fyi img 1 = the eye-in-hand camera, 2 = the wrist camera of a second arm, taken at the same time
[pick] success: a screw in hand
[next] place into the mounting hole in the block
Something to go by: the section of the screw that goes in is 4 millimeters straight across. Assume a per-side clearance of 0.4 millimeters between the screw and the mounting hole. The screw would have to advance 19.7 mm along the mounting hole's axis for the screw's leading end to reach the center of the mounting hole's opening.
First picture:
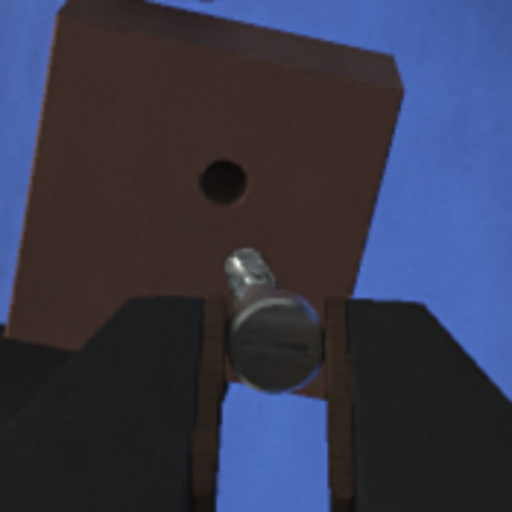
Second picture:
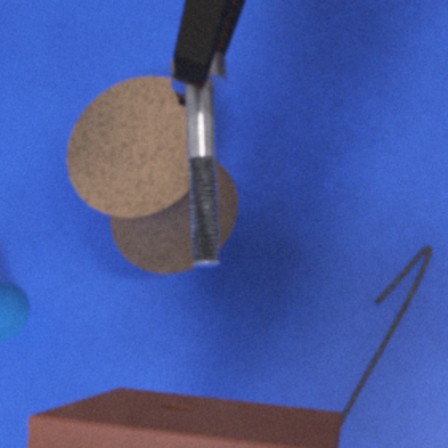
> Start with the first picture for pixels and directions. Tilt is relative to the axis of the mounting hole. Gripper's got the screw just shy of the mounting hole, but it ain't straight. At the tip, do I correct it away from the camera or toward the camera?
Toward
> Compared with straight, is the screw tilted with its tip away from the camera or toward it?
It's tilted with its tip away from the camera.
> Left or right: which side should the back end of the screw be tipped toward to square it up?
Left
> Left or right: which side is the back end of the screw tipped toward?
Right
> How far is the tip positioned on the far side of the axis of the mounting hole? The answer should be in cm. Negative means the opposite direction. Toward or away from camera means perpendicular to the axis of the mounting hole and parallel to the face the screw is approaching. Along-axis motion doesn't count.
+0.20
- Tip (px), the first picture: (246, 268)
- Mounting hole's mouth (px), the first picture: (224, 183)
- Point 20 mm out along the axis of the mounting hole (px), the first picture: (216, 246)
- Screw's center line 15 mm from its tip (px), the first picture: (261, 308)
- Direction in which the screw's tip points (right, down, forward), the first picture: [-0.12, -0.25, 0.96]
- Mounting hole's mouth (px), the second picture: (178, 407)
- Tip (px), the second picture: (206, 264)
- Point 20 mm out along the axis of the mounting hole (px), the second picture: (190, 260)
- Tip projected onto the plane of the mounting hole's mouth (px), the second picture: (193, 406)
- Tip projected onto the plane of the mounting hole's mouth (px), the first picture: (250, 204)
